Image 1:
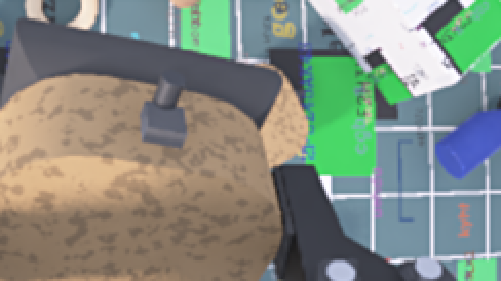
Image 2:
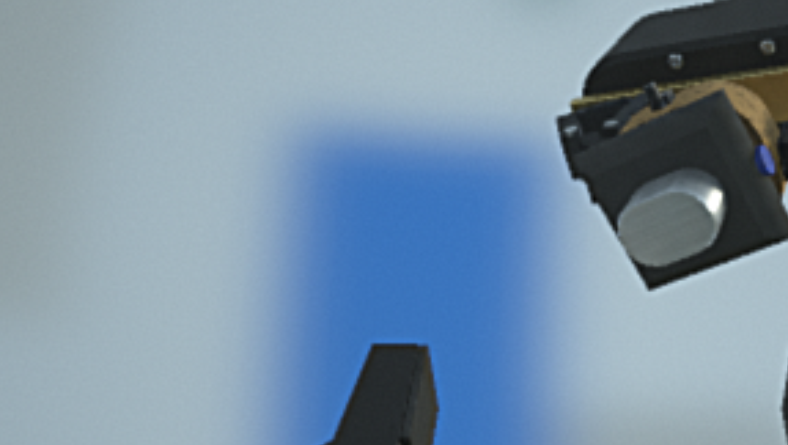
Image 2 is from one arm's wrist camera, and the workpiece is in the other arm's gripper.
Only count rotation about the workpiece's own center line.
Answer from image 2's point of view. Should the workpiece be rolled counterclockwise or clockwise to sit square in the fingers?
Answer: Clockwise
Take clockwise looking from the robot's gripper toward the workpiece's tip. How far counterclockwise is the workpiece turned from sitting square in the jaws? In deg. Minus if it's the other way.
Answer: -15
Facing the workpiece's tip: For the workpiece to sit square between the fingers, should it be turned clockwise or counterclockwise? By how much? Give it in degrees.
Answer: Clockwise, 15°
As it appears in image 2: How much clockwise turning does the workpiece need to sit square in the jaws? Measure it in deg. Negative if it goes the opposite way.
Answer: +15
